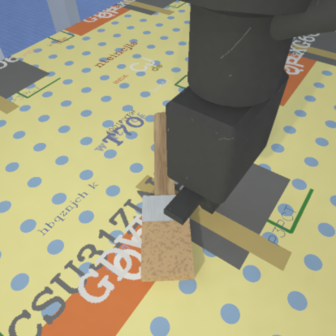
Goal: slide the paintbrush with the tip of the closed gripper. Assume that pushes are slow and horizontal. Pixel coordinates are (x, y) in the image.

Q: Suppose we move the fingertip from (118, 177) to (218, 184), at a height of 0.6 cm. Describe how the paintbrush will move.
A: It slides, and turns clockwise by about 45° (seen from above).
